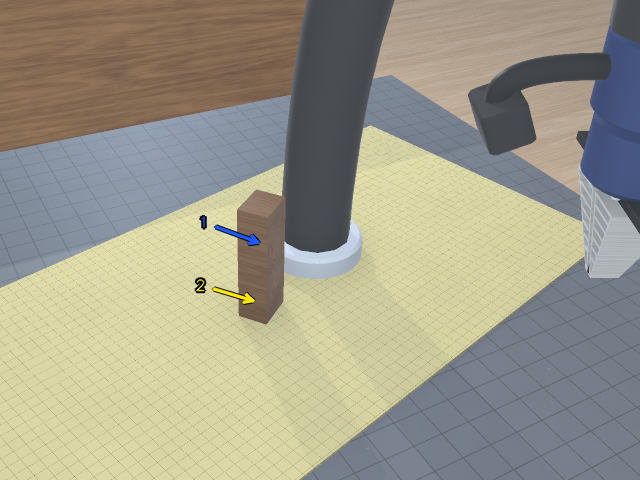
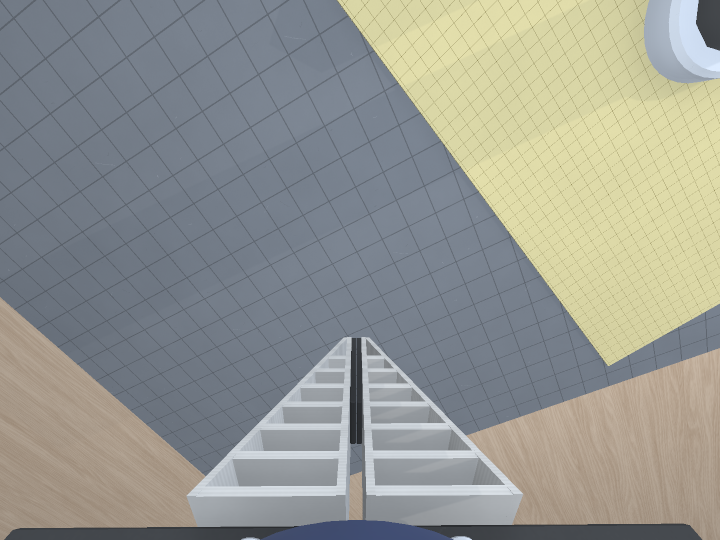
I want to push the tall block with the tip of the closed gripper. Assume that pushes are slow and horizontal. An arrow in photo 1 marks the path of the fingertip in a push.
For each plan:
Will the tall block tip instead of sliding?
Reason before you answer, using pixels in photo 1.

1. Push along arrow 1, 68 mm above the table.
Center of mass: [261, 258]
Path: [216, 227] to [258, 242]
The push is 68 mm up, and the edge of the base is 13 mm past the center of mass.
Tipping takes table friction over about 0.2, and most tables have more.
Answer: Yes
